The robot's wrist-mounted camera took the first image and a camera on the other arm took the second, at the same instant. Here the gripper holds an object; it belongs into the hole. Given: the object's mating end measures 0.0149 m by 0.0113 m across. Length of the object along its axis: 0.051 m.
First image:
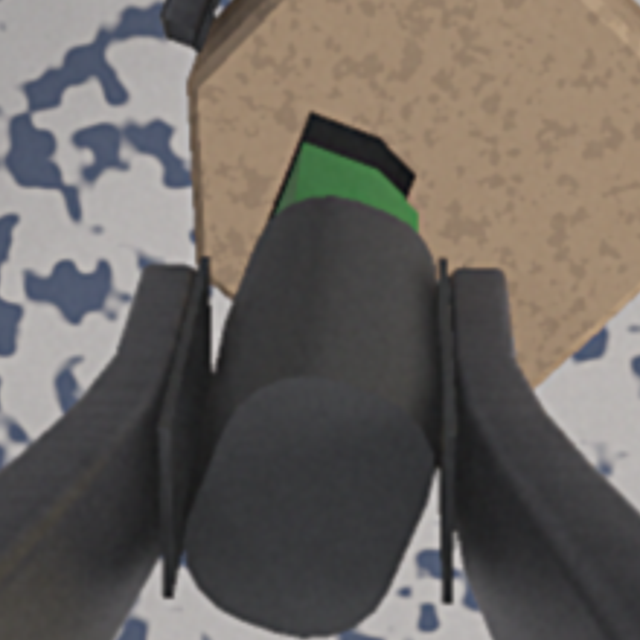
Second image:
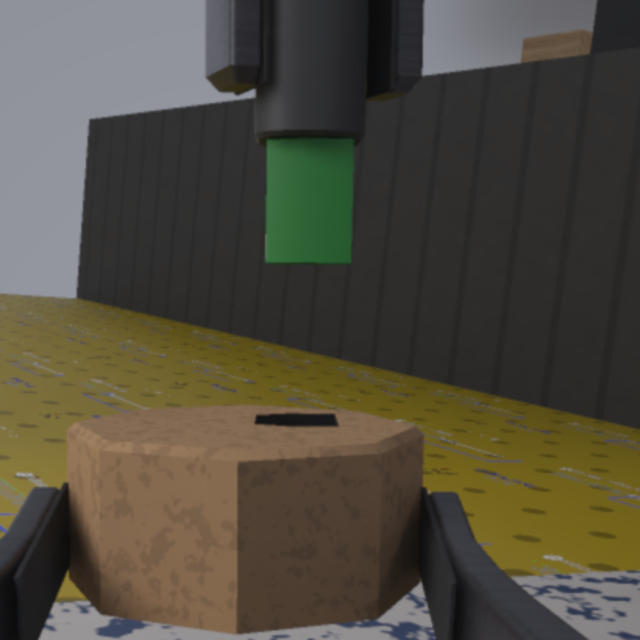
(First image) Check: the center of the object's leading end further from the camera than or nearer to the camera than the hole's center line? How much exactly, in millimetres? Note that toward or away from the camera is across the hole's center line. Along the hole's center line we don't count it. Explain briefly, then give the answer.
The first image: leading end at x=334, y=242, hole at x=339, y=204
The second image: leading end at x=307, y=264, hole at x=296, y=419
Let g be the gap along the axis, d the offset away from the first image's camera, and s the offset to the right in the first image
s ≈ -0.1 mm
In the first image it looks 3.3 mm out along the axis: 0.32 g + 0.95 d = 3.3
In the second image it looks 21.4 mm out along the axis: 0.99 g + 0.12 d - 0.04 s = 21.4
Solving: g = 22.1 mm, d = -4.0 mm
Final answer: 4.0 mm nearer
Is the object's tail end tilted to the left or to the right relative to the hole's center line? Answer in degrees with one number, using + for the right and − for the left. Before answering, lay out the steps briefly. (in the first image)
Leading end at x=334, y=242
50 mm back along its center line: x=308, y=502
If it were straight, that would be at x=310, y=505
The difference has a component of 2.0 px to the left
At about 15.54 px/mm, that's 2.0 / 15.54 = 0.1 mm
Its tail end leans asin(0.1 / 50) = 0° that way
Final answer: 0
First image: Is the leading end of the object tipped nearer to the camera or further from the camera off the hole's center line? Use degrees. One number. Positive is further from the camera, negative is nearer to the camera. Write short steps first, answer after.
If it were straight, the object would be seen about 20° from end-on
It's seen about 20° from end-on
Its tail end leans 20 - 20 = 0°
Final answer: 0
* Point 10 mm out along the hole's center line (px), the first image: x=336, y=239
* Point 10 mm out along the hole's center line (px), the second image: x=296, y=350
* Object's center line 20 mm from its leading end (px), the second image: x=309, y=115
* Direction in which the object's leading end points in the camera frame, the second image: [-0.01, 0.99, 0.14]
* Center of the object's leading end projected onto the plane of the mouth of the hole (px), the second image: x=304, y=423
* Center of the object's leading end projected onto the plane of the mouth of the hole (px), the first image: x=341, y=163
